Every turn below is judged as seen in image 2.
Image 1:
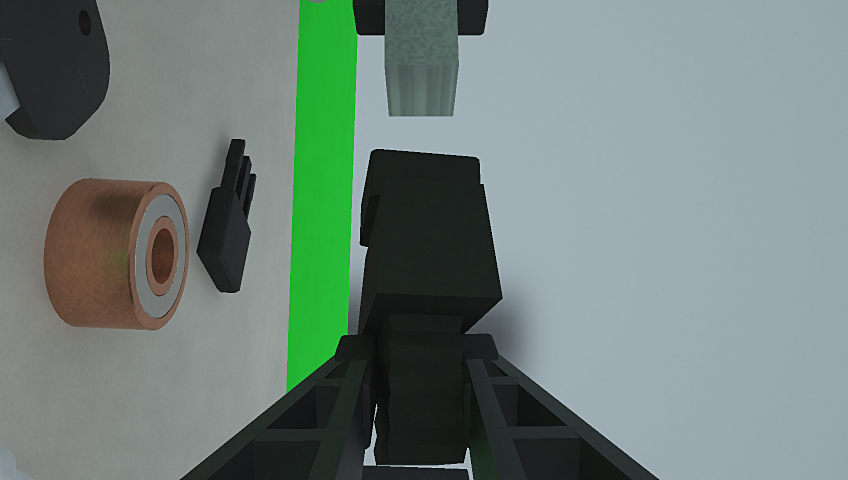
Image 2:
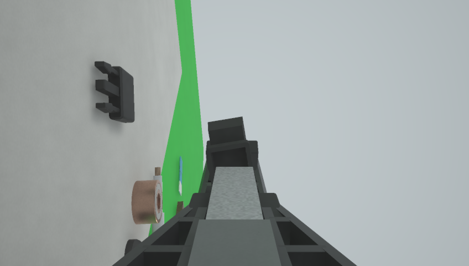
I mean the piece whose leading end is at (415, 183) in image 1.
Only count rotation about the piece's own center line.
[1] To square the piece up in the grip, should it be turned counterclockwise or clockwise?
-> Clockwise

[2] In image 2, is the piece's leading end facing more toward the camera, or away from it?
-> Toward

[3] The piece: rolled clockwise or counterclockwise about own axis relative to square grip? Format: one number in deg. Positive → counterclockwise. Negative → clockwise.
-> 9.4
